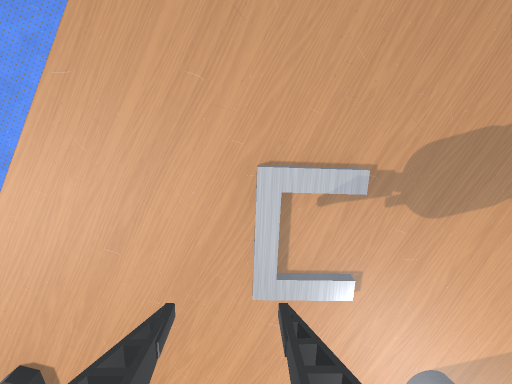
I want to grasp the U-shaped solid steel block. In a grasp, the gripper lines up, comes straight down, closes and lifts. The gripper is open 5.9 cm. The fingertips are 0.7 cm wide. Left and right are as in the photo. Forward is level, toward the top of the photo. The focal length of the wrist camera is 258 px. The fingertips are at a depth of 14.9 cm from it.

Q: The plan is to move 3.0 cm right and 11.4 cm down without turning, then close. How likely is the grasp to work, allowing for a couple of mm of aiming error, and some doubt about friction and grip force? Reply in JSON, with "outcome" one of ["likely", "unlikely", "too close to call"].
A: {"outcome": "too close to call"}

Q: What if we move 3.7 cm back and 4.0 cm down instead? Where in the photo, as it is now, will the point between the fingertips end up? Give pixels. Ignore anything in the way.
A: (232, 317)

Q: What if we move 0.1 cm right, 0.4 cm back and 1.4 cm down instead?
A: (230, 300)

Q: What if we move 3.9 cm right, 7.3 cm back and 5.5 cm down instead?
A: (280, 341)

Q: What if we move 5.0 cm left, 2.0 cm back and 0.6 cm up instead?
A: (138, 350)
